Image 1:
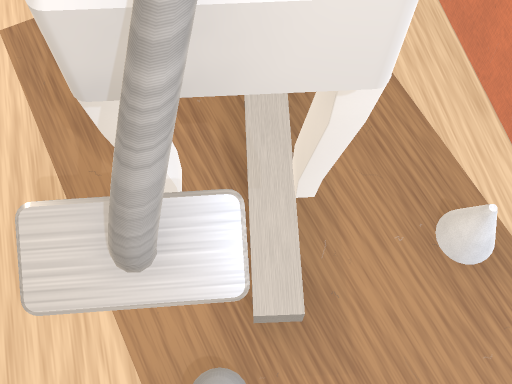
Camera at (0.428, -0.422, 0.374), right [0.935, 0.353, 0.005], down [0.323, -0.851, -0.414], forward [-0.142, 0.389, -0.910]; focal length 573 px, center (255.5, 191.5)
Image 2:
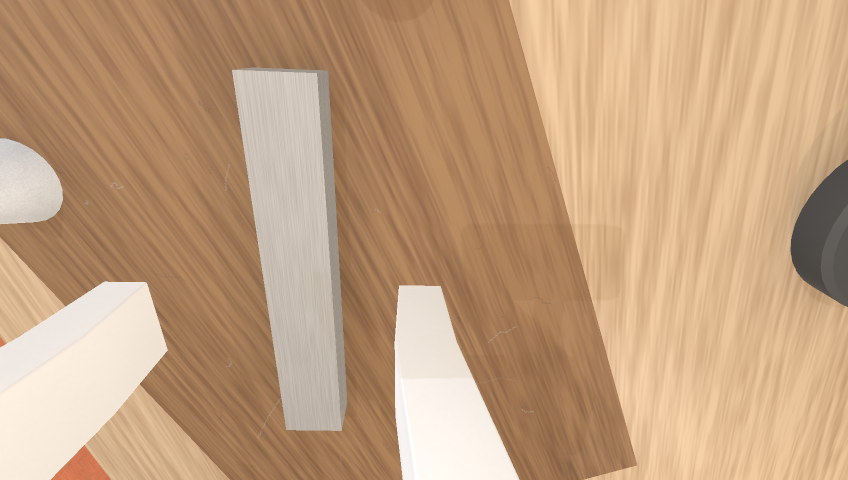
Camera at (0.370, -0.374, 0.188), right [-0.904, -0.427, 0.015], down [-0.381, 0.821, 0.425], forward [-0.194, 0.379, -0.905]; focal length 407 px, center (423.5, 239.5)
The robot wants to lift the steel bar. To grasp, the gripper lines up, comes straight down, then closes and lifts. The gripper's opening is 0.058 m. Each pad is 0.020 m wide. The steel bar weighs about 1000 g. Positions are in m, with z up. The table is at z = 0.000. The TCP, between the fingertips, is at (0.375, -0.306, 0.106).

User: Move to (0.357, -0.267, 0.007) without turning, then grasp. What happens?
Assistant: A finger hits the steel bar on the way in.
